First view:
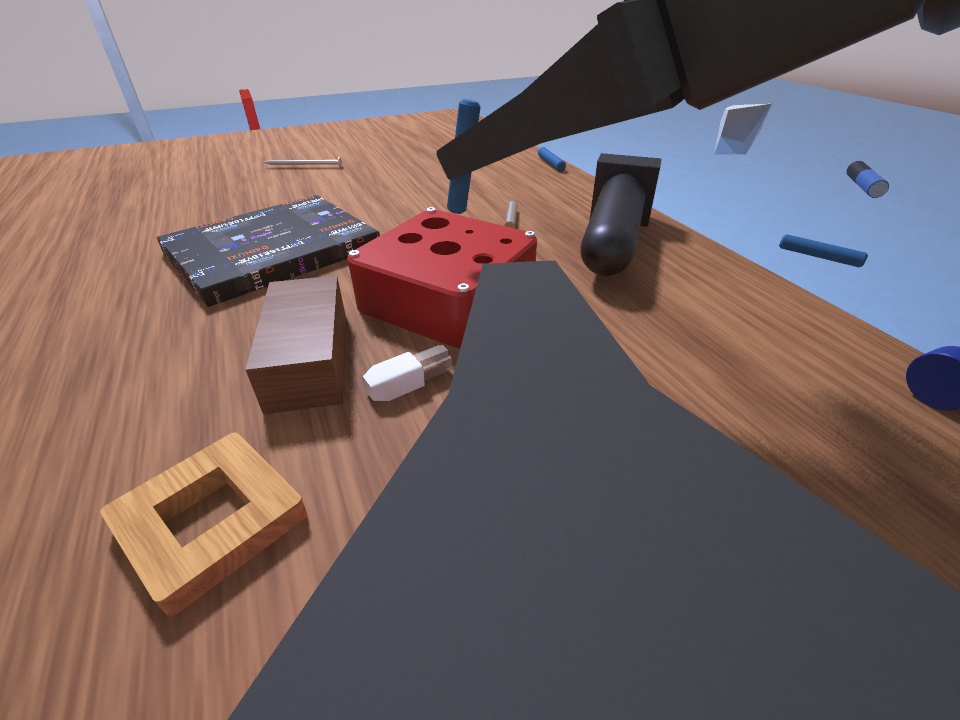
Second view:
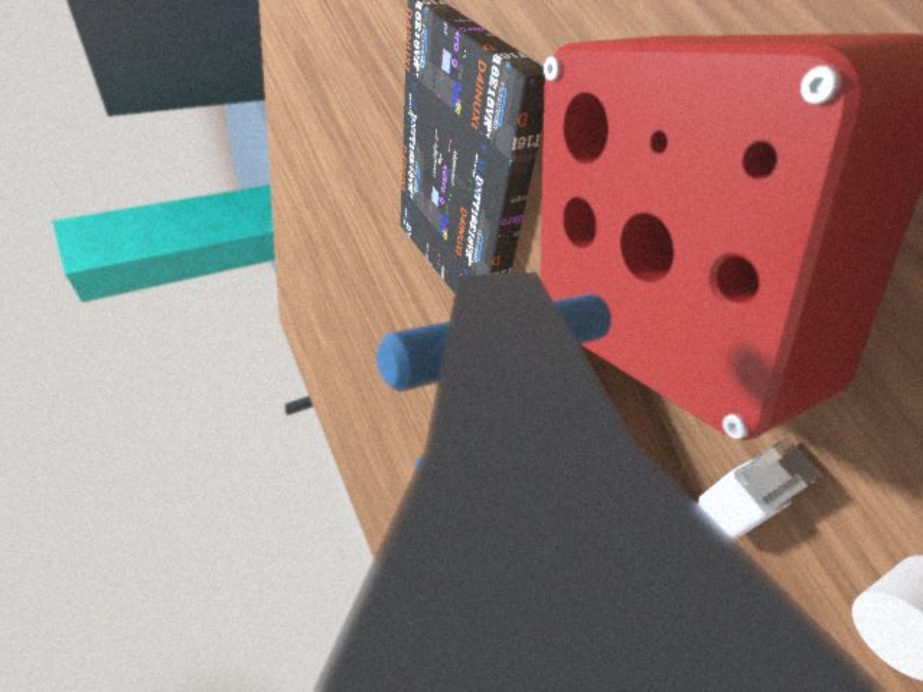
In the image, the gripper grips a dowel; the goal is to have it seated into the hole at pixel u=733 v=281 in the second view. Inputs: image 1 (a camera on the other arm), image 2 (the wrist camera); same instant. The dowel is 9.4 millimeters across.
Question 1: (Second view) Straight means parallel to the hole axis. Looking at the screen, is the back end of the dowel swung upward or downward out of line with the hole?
upward
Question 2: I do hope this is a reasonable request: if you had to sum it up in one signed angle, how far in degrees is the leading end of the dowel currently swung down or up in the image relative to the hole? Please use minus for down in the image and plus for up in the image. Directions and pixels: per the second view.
-4°
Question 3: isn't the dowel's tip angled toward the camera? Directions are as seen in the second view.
no
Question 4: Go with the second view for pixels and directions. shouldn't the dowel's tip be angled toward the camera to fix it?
yes
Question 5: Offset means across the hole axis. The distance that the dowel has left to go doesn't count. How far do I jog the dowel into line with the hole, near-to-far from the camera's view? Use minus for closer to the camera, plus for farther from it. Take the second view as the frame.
-12.7 mm
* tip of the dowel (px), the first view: (456, 211)
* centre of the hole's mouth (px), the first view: (483, 258)
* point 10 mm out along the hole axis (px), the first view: (483, 240)
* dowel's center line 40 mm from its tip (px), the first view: (467, 120)
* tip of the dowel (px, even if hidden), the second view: (597, 315)
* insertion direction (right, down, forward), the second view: [0.87, -0.28, 0.41]
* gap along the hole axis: 24.1 mm
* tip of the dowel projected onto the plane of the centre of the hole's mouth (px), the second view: (682, 286)
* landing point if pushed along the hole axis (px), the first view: (458, 257)
